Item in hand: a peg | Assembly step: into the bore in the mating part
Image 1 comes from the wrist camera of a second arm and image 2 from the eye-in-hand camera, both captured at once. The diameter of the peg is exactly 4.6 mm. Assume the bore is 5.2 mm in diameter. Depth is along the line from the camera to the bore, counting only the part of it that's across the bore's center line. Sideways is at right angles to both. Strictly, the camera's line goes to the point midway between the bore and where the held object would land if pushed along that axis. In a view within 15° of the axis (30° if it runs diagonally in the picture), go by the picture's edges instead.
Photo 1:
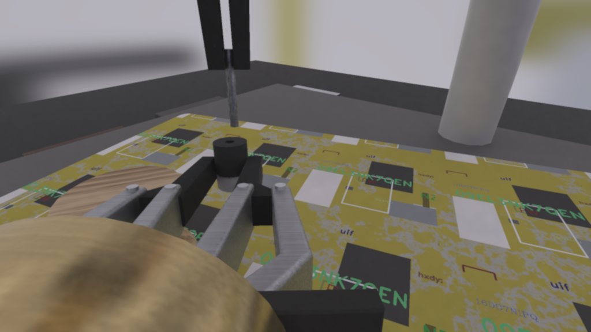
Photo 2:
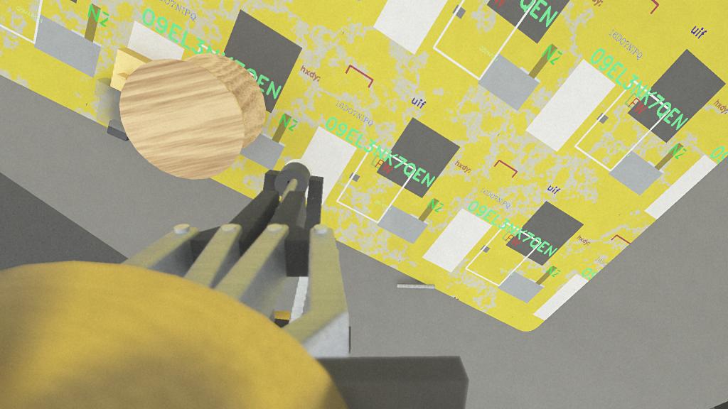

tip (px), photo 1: (234, 126)
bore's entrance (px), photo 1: (229, 141)
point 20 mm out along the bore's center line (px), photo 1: (226, 105)
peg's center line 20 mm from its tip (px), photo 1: (231, 89)
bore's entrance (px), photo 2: (290, 184)
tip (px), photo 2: (293, 182)
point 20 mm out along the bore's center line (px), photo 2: (284, 195)
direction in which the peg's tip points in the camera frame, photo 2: [-0.04, -0.38, 0.93]
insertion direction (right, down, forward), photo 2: [-0.03, -0.34, 0.94]
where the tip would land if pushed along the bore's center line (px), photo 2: (295, 178)
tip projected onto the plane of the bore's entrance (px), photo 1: (235, 139)
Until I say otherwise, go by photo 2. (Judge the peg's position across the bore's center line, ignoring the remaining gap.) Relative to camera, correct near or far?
Far
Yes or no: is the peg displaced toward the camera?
Yes
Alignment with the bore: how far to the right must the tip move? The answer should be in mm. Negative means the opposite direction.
-1
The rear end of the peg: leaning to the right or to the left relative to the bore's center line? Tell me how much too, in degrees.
right, 2°
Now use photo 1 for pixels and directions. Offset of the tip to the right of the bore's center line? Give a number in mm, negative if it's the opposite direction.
3
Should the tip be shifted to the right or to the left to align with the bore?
left
